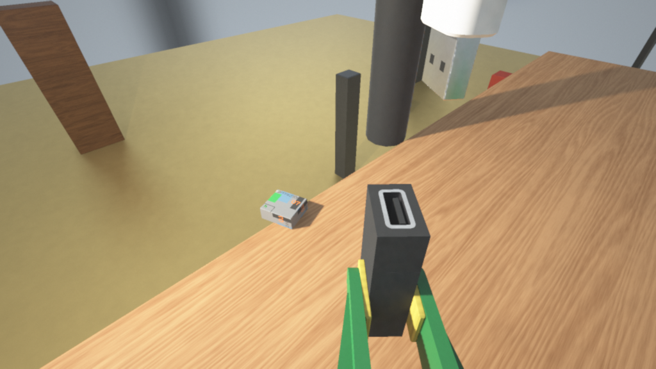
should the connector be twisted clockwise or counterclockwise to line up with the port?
clockwise
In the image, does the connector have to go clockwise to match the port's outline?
Yes.
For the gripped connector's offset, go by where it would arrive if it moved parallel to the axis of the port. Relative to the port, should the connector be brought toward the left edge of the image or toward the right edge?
It should be brought toward the left edge.
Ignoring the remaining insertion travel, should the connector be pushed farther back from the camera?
No.
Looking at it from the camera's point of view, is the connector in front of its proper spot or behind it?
behind
